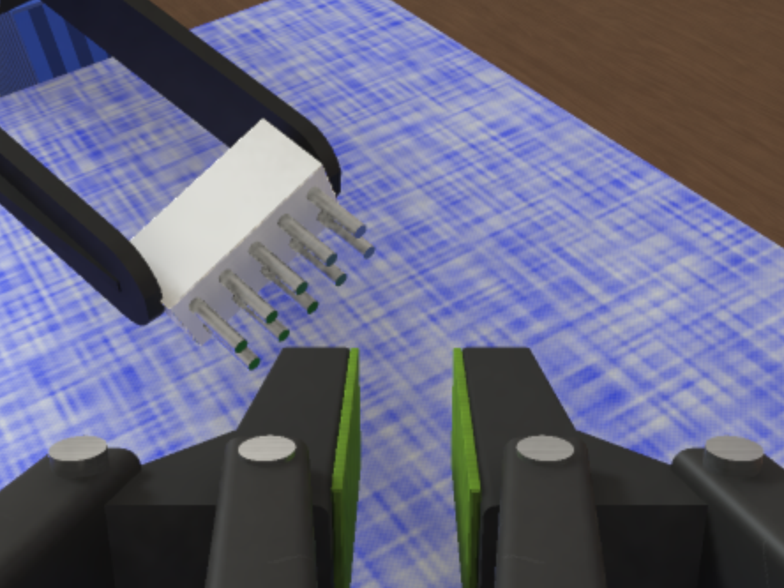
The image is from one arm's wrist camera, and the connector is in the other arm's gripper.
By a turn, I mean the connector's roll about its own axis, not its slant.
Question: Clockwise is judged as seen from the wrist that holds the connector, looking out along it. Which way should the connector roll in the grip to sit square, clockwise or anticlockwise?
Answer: anticlockwise

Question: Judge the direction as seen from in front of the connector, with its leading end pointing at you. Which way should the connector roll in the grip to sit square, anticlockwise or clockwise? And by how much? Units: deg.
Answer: 18 degrees clockwise

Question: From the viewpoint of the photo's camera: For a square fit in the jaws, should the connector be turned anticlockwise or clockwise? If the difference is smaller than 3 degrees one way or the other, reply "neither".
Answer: clockwise

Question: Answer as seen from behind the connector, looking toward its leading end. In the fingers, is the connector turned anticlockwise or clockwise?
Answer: clockwise
